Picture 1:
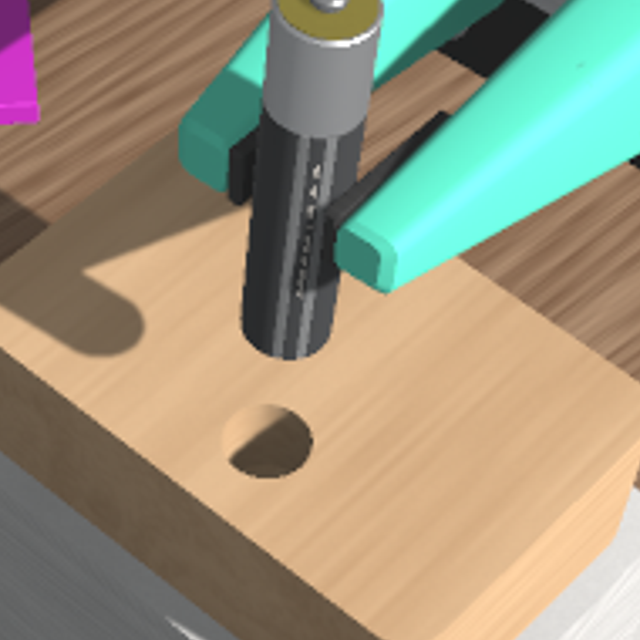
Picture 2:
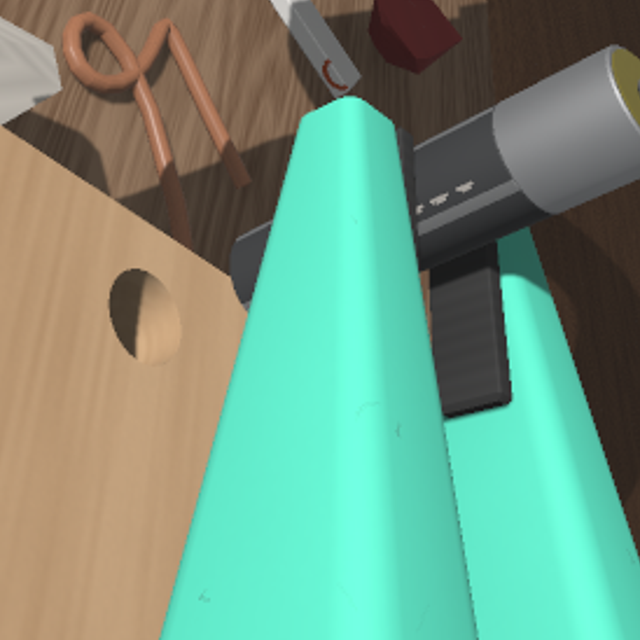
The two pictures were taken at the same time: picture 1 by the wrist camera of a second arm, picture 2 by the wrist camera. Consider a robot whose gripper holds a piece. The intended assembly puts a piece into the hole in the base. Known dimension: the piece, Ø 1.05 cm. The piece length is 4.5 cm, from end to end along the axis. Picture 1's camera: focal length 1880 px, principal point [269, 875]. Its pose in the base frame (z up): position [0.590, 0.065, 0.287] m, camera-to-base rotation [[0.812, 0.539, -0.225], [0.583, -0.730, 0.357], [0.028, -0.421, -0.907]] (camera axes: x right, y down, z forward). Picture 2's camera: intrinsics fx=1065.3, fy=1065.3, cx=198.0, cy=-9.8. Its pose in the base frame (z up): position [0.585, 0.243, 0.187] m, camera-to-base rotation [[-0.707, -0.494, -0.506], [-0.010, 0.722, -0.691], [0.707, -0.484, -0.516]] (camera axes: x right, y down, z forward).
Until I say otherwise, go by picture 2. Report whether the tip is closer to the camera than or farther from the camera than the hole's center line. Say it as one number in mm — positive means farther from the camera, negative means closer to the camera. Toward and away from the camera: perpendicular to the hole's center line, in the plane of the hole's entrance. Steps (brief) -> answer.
Picture 2: tip at [263, 281], hole at [145, 316]
Picture 1: tip at [285, 325], hole at [266, 441]
Let g be the gap along the axis, d the offset away from picture 2's camera, and s the offset downward in picture 2
s ≈ 2.0 mm
In picture 2 it looks 12.5 mm out along the axis: 0.74 g + 0.67 d - 0.01 s = 12.5
In picture 1 it looks 1.6 mm across the axis (right is positive): -1.0 d - 0.05 s = 1.6
Solving: g = 18.5 mm, d = -1.7 mm
Final answer: -1.7
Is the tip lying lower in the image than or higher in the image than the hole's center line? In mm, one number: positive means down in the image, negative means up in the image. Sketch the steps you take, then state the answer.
Tip at [263, 281], hole at [145, 316]
Gap along the axis ≈ 18.3 mm
Pushed straight in, it lands at [143, 337]
Its miss has a component of 18.2 px down in the image
Scale that way ≈ 9.12 px/mm
Offset = 18.2 / 9.12 = 2.0 mm
Final answer: 2.0
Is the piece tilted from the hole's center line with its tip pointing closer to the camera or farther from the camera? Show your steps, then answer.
Tip at [263, 281]
30 mm back along its center line: [504, 168]
If it were straight, that would be at [511, 166]
The difference has a component of 6.8 px closer to the camera
At about 4.25 px/mm, that's 6.8 / 4.25 = 1.6 mm
Its rear end leans asin(1.6 / 30) = 3° that way, so its tip points farther from the camera
Final answer: Farther
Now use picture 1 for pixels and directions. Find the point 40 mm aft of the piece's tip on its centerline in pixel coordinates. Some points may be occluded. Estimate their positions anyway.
[323, 36]
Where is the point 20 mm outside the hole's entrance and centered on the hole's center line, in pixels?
[271, 328]
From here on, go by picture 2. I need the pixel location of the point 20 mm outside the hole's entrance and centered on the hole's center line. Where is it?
[275, 254]
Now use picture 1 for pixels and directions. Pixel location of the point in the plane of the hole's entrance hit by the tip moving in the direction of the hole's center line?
[280, 428]
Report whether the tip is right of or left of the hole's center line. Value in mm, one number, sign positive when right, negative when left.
1.6
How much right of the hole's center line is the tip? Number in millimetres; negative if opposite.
1.6
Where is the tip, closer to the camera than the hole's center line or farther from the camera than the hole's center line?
Farther
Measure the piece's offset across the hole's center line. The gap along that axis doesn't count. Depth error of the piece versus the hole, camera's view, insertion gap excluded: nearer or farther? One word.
farther
